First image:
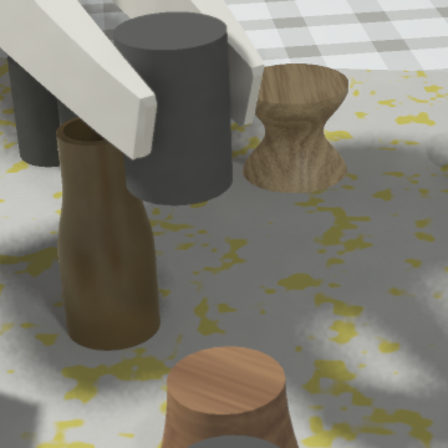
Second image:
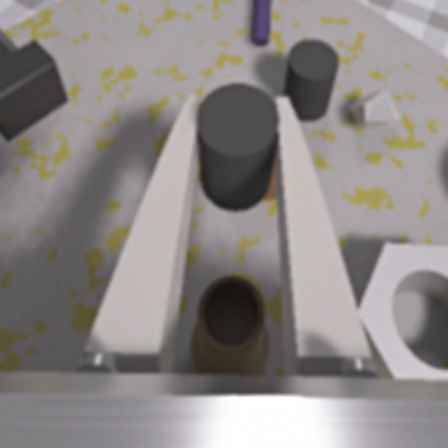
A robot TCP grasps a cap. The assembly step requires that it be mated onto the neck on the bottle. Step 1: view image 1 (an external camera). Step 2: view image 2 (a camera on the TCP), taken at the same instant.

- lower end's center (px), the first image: (179,182)
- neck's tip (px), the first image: (94,128)
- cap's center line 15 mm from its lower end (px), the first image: (175,108)
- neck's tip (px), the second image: (231,312)
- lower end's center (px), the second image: (235,176)
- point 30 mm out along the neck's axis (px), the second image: (233,265)
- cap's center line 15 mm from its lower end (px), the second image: (236,148)
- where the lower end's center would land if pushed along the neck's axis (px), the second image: (235,176)
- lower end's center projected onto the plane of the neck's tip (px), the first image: (179,182)
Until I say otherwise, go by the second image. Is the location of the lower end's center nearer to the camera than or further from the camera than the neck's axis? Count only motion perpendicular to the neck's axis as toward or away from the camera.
further
